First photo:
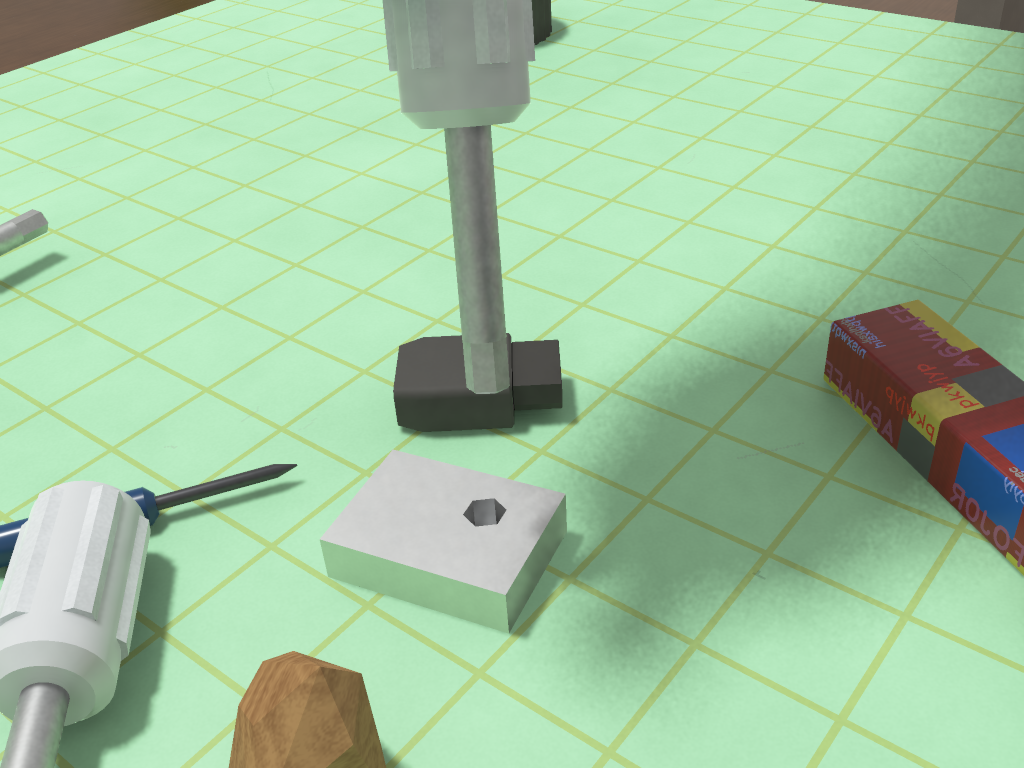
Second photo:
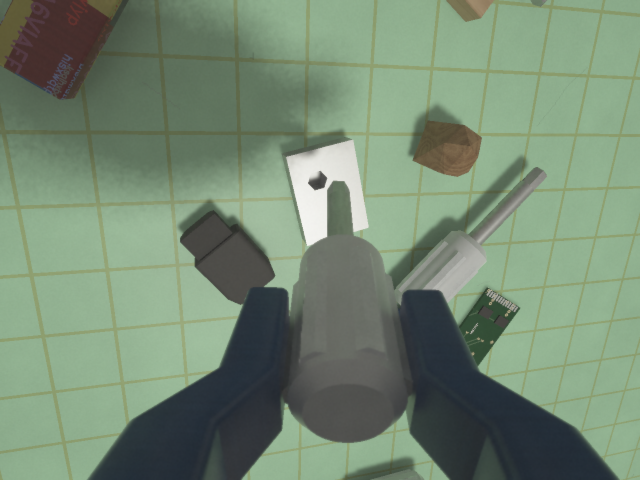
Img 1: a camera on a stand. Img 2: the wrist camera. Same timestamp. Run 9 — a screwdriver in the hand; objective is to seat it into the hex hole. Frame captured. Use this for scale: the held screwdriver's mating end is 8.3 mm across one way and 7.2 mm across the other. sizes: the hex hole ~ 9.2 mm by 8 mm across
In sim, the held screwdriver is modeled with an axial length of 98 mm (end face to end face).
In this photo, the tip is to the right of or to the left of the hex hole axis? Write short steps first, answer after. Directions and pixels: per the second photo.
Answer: Tip at (338, 189), hex hole at (317, 180)
Gap along the axis ≈ 32.9 mm
Pushed straight in, it lands at (316, 173)
Its miss has a component of 1.4 px left
Scale that way ≈ 2.2 px/mm
Offset = 1.4 / 2.2 = 0.6 mm
Final answer: Left
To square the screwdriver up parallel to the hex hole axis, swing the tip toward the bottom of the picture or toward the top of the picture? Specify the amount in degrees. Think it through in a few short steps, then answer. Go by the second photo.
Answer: Tip at (338, 189)
50 mm back along its center line: (341, 266)
If it were straight, that would be at (393, 228)
The difference has a component of 37.6 px toward the bottom of the picture
At about 3.45 px/mm, that's 37.6 / 3.45 = 10.9 mm
Its rear end leans asin(10.9 / 50) = 13° that way, so its tip points toward the top of the picture
Final answer: Down, 13°
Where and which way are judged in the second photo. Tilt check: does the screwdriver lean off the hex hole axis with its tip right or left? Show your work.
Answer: Tip at (338, 189)
50 mm back along its center line: (341, 266)
If it were straight, that would be at (393, 228)
The difference has a component of 46.4 px left
At about 3.47 px/mm, that's 46.4 / 3.47 = 13.4 mm
Its rear end leans asin(13.4 / 50) = 16° that way, so its tip points right
Final answer: Right
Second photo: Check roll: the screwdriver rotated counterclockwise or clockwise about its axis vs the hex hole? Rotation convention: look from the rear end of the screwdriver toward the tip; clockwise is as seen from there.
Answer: Clockwise
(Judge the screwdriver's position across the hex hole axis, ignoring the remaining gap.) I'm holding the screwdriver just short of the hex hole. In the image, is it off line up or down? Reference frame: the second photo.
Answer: up
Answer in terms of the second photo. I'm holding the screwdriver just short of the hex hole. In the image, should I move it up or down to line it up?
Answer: down
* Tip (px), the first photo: (488, 389)
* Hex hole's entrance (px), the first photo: (484, 512)
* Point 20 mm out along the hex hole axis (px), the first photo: (477, 437)
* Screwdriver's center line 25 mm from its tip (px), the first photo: (477, 258)
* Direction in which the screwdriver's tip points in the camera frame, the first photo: [0.07, 0.96, 0.27]
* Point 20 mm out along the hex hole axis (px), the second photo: (330, 190)
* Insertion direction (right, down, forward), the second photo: [-0.26, -0.32, 0.91]
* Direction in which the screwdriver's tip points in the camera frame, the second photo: [0.02, -0.53, 0.85]
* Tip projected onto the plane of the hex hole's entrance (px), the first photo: (499, 516)
